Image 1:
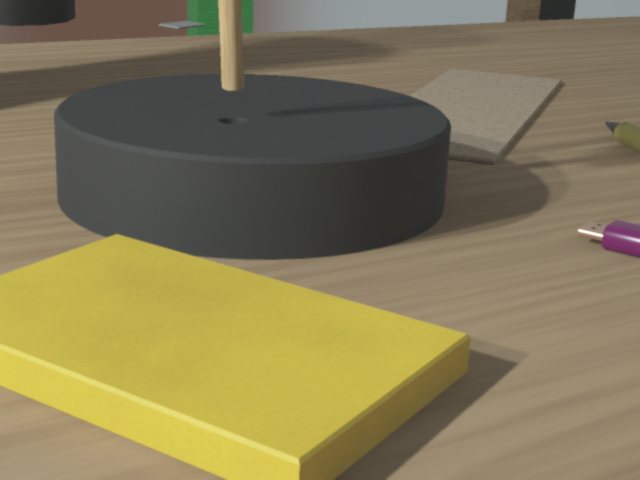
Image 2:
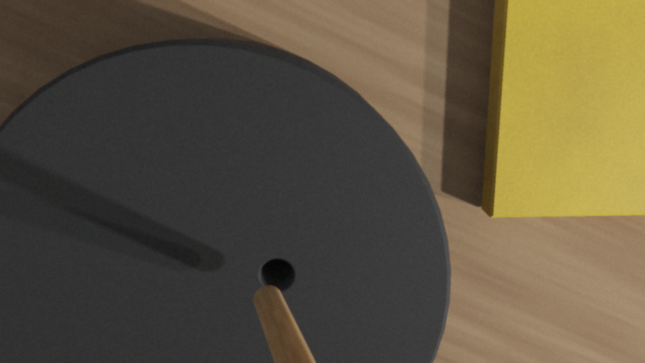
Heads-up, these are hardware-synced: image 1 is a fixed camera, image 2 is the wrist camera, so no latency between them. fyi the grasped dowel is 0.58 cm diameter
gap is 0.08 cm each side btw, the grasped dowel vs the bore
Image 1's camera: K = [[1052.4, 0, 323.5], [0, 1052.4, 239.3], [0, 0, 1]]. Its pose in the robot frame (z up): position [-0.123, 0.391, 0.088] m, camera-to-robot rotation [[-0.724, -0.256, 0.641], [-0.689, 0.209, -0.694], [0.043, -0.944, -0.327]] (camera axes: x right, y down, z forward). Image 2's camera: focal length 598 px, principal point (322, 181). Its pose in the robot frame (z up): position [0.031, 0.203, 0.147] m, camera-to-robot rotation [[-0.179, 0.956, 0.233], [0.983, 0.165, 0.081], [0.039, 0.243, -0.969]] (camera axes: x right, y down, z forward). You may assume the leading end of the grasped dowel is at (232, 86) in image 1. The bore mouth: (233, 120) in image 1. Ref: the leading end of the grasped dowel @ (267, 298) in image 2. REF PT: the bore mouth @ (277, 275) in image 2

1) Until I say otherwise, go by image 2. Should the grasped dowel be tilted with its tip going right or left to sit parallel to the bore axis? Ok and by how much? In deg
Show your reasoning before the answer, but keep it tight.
Tip at (267, 298)
20 mm back along its center line: (284, 337)
If it were straight, that would be at (262, 349)
The difference has a component of 21.0 px right
At about 5.8 px/mm, that's 21.0 / 5.8 = 3.6 mm
Its rear end leans asin(3.6 / 20) = 10° that way, so its tip points left
Final answer: right, 10 deg
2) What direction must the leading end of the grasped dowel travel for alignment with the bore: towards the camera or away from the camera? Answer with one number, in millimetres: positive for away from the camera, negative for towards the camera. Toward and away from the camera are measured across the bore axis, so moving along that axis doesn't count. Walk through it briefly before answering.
Image 2: tip at (267, 298), bore at (277, 275)
Image 1: tip at (232, 86), bore at (233, 120)
Let g be the gap along the axis, d the offset away from image 2's camera, and s the offset to the right in image 2
s ≈ -1.4 mm
In image 2 it looks 4.9 mm out along the axis: 0.39 g + 0.92 d + 0.01 s = 4.9
In image 1 it looks 9.0 mm out along the axis: 0.98 g + 0.15 d - 0.16 s = 9.0
Solving: g = 8.7 mm, d = 1.7 mm
Final answer: -1.7
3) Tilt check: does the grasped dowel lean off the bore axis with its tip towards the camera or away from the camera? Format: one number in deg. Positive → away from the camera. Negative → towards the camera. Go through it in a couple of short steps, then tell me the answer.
Tip at (267, 298)
20 mm back along its center line: (284, 337)
If it were straight, that would be at (262, 349)
The difference has a component of 11.7 px towards the camera
At about 5.24 px/mm, that's 11.7 / 5.24 = 2.2 mm
Its rear end leans asin(2.2 / 20) = 6° that way, so its tip points away from the camera
Final answer: 6
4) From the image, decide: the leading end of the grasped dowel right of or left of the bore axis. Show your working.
Tip at (267, 298), bore at (277, 275)
Gap along the axis ≈ 8.8 mm
Pushed straight in, it lands at (269, 281)
Its miss has a component of 6.5 px left
Scale that way ≈ 4.58 px/mm
Offset = 6.5 / 4.58 = 1.4 mm
Final answer: left
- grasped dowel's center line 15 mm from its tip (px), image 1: (231, 32)
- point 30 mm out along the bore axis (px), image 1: (234, 6)
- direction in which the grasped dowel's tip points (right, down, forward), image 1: [-0.01, 0.85, 0.52]
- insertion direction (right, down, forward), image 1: [-0.04, 0.94, 0.33]
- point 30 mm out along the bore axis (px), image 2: (270, 344)
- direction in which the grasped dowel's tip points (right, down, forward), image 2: [-0.23, -0.15, 0.96]
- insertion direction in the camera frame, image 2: [-0.04, -0.24, 0.97]
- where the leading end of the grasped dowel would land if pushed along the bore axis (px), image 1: (232, 118)
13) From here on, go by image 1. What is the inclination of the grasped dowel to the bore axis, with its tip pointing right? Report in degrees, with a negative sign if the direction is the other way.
3
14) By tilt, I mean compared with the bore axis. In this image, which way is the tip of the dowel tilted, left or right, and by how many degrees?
Right, 3 degrees
